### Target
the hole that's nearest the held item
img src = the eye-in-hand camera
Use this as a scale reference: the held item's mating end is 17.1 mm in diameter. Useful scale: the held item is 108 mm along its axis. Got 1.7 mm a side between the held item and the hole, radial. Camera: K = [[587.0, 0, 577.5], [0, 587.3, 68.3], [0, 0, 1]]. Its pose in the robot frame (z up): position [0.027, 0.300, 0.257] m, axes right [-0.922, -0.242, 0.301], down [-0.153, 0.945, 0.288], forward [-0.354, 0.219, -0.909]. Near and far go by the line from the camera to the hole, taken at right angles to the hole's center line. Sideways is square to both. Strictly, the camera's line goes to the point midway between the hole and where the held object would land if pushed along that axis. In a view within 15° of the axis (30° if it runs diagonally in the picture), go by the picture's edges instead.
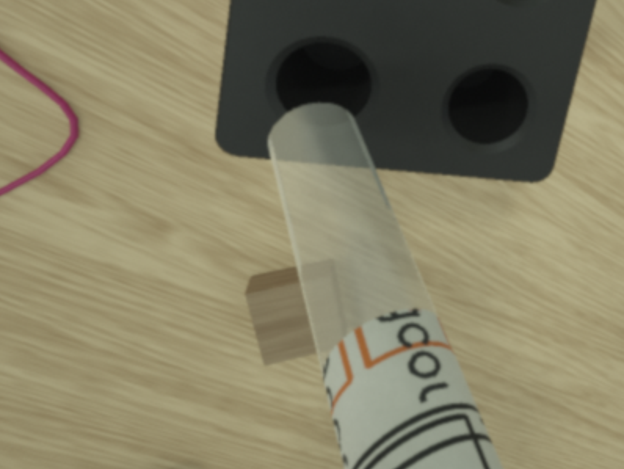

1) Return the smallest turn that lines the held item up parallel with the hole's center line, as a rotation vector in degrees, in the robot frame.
[13, 18, 0]

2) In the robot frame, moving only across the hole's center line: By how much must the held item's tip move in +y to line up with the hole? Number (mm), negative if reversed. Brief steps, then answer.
Move right ≈ -0.5 mm, along [-0.99, 0.11, 0.00]
Move away from the camera ≈ -5.5 mm, along [0.11, 0.99, 0.00]
y: -0.5 × 0.11 + -5.5 × 0.99 = -5.5 mm
Answer: -5.5

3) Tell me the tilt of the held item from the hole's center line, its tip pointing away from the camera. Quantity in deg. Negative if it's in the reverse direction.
-11

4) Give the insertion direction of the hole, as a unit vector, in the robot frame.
[0.00, 0.00, -1.00]

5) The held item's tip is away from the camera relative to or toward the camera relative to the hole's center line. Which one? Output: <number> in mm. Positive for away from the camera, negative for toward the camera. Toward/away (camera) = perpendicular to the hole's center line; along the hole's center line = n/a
5.5

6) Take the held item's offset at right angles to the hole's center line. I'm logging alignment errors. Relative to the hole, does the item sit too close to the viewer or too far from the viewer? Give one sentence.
It sits too far from the viewer.

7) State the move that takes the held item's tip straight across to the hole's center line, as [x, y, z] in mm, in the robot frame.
[-0.1, -5.6, 0.0]

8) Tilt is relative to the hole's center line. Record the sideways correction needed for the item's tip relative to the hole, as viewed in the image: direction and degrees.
Right, 19°

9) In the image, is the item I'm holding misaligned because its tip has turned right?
No
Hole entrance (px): [324, 87]
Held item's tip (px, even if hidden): [313, 134]
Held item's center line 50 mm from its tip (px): [378, 332]
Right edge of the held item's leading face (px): [350, 135]
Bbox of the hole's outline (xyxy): [274, 44, 371, 129]
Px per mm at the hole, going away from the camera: 4.2
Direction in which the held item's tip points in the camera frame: [-0.51, -0.52, 0.69]
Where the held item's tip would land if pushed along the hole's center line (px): [320, 110]
